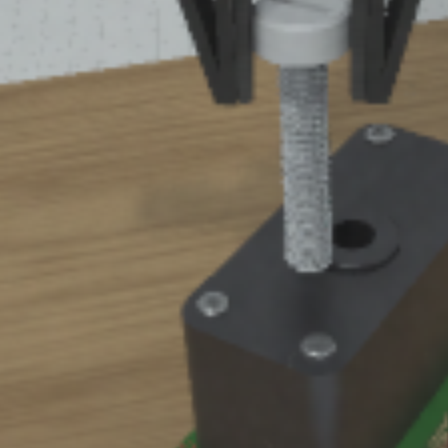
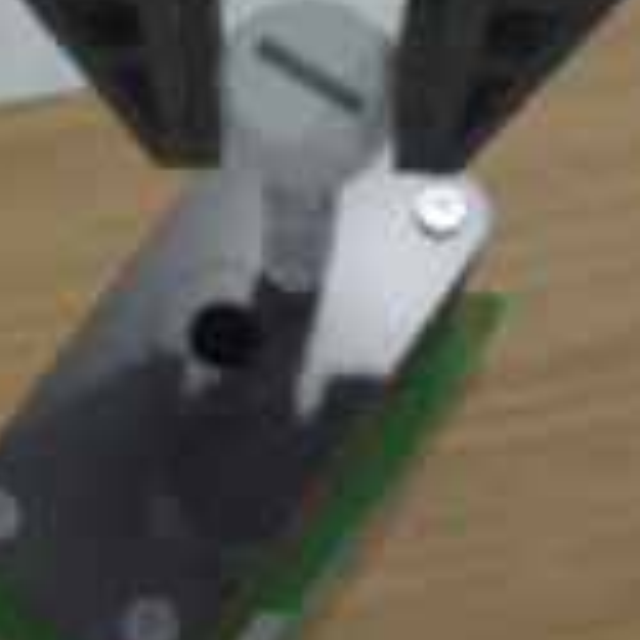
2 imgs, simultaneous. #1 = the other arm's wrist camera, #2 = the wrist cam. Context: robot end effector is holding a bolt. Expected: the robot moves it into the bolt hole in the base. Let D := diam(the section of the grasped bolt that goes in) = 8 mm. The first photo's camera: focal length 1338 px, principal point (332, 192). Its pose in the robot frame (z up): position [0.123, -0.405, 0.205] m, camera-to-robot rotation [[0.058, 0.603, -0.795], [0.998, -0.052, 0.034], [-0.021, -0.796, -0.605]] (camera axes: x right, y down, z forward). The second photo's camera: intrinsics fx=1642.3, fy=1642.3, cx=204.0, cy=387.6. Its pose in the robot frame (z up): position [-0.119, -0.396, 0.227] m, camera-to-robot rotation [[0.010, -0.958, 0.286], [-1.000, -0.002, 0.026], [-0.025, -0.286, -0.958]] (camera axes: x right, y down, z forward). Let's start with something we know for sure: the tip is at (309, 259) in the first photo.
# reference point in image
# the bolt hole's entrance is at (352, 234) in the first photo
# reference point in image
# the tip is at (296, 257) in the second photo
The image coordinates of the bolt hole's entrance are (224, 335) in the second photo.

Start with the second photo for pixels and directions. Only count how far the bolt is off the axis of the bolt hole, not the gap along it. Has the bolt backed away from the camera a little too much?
Yes
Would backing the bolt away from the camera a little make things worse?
Yes
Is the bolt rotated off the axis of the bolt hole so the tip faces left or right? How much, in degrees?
0°
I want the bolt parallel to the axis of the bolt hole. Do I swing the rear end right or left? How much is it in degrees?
0°
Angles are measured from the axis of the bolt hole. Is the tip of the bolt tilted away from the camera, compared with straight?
Yes
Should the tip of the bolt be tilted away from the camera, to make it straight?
No
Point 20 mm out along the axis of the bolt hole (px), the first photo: (350, 142)
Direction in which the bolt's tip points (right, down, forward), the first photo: [0.02, 0.83, 0.56]
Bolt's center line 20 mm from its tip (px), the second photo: (301, 195)
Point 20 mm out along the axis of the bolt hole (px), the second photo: (221, 271)
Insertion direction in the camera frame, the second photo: [0.02, 0.29, 0.96]
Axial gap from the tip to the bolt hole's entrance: 2 mm
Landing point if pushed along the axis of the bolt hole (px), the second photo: (295, 263)
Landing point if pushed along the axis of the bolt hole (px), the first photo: (309, 267)
